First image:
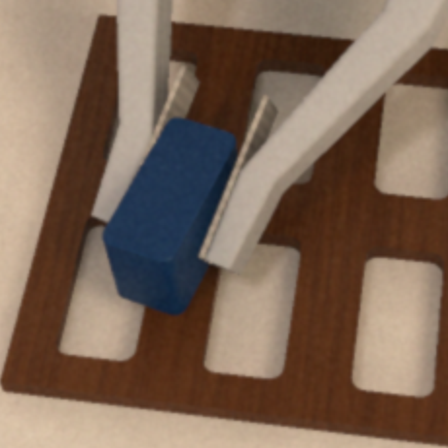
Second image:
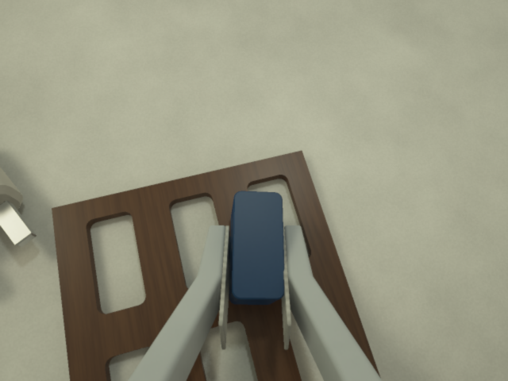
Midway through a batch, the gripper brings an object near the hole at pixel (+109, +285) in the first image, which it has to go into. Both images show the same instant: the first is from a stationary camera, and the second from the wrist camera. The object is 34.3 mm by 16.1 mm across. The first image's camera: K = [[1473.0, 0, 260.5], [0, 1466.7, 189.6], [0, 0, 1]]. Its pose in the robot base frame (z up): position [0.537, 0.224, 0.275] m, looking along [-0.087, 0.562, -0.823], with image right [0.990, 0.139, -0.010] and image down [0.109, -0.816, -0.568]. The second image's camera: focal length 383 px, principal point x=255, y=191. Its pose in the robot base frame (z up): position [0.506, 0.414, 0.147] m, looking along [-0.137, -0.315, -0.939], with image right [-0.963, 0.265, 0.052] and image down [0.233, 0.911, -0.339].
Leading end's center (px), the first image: x=181, y=243
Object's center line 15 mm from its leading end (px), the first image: x=173, y=204
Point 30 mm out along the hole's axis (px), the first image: x=95, y=207
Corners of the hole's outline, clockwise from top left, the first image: x=87, y=213, x=162, y=221, x=132, y=362, x=52, y=352
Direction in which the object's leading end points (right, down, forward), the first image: [0.06, 0.57, 0.82]
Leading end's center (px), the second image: x=251, y=255
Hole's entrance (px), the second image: x=278, y=219
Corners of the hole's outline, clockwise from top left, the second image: x=245, y=182, x=286, y=173, x=313, y=257, x=270, y=269
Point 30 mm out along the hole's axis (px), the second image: x=288, y=192
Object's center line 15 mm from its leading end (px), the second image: x=256, y=247
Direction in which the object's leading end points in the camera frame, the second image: [-0.10, 0.35, 0.93]
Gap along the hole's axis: 2 mm
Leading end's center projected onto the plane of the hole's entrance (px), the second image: x=251, y=256
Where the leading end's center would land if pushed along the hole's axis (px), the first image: x=182, y=248
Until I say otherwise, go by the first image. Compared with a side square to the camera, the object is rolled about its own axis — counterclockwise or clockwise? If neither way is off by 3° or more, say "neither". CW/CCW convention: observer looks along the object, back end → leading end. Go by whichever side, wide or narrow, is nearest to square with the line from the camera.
Clockwise
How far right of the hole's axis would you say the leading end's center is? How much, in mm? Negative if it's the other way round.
17
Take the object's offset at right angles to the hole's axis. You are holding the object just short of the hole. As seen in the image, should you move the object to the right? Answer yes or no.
No
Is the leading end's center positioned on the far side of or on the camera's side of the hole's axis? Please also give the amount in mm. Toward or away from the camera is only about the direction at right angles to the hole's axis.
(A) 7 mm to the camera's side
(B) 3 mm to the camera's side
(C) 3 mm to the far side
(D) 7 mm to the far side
D
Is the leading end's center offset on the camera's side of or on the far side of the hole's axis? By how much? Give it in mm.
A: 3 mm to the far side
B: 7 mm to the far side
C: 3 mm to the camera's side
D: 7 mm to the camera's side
B
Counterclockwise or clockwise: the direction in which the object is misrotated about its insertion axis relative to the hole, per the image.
clockwise
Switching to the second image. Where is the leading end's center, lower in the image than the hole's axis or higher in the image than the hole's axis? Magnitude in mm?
15 mm lower
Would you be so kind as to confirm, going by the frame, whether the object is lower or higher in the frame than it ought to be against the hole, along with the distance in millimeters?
Lower, 15 mm
